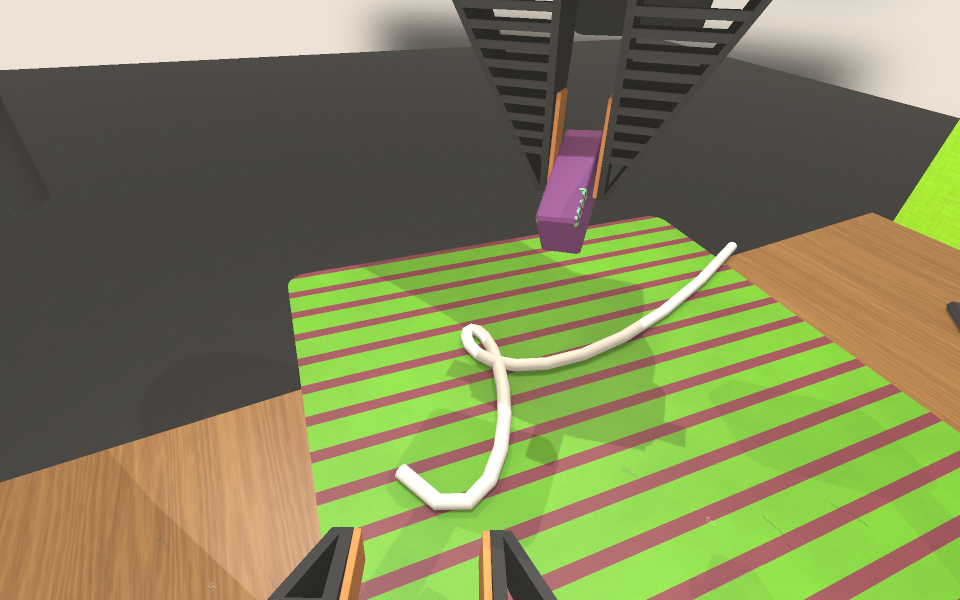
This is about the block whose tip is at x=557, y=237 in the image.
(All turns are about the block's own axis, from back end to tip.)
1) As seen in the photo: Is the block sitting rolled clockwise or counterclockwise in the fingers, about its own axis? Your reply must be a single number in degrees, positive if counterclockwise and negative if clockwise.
6
